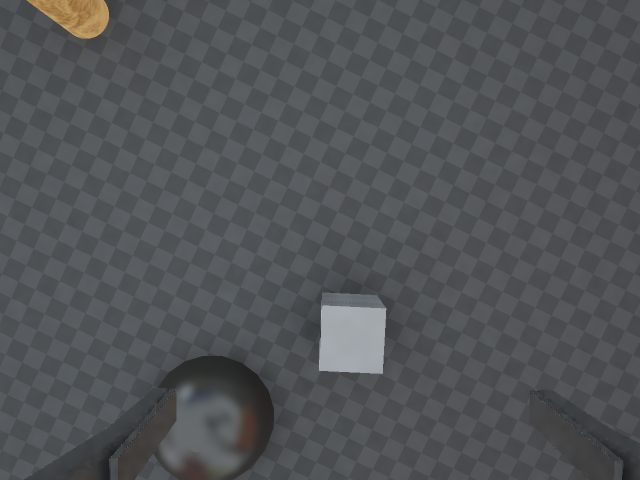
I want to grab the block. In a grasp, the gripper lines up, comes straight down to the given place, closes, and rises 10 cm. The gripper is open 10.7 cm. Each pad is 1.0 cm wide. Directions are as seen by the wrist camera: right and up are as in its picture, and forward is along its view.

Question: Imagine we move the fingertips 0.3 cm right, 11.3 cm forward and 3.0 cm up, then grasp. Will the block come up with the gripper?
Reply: No.

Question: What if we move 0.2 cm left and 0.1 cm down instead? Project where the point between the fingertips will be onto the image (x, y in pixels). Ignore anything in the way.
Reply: (346, 406)

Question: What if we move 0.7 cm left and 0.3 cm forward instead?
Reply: (328, 402)
